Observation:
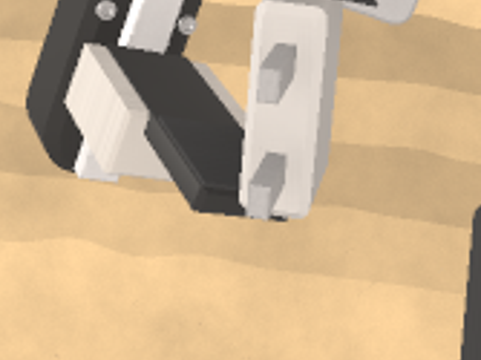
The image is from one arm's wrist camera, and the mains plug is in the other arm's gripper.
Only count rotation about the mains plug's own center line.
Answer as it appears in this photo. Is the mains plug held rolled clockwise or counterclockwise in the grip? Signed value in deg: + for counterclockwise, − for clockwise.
+15

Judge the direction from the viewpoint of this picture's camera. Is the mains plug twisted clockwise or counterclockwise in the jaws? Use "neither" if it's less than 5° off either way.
Counterclockwise

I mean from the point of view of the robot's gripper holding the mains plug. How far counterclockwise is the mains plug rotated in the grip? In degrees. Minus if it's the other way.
-15
